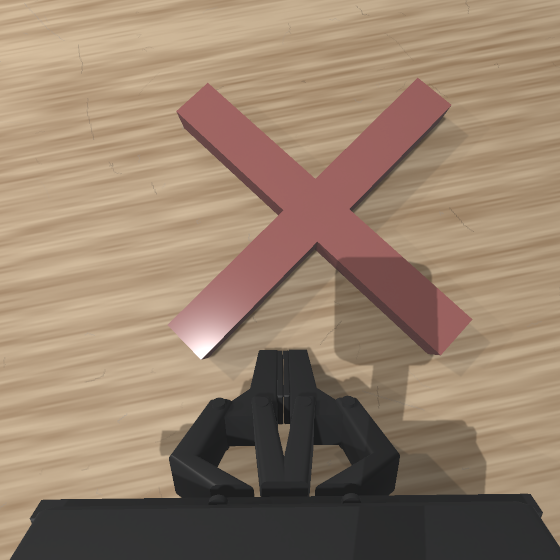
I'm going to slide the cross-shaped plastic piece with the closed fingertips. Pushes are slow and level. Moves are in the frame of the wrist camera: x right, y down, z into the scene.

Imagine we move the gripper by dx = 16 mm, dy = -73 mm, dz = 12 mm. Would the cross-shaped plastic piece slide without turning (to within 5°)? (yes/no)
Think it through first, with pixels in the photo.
The push goes from [283, 362] to [316, 204].
In the photo, it goes mostly up.
The center of mass is at [315, 214].
The push's line passes through the center of mass.
Pushing up, through the center of mass, slides it with almost no turn.
Answer: yes
